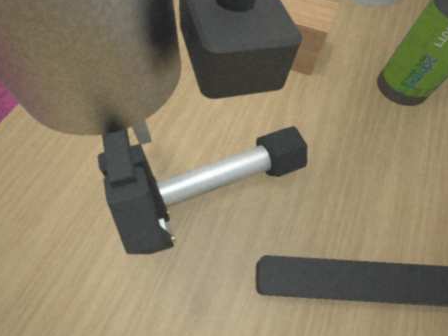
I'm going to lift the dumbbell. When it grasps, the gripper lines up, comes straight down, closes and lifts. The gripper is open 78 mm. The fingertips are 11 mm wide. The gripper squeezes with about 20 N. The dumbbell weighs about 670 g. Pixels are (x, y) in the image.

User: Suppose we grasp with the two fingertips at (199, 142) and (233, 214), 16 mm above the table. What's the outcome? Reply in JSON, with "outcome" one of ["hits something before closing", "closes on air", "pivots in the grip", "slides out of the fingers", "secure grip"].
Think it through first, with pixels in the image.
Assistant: Way in: clear.
The fingers overlap it by 15 mm from their tips.
Width at the pads: 23 mm
Once gripped, the pads press on it head-on.
Weight: about 670 g
Center of mass: (214, 175), 1 mm horizontally from the middle of where it's gripped
The pads can hold that.
Answer: {"outcome": "secure grip"}
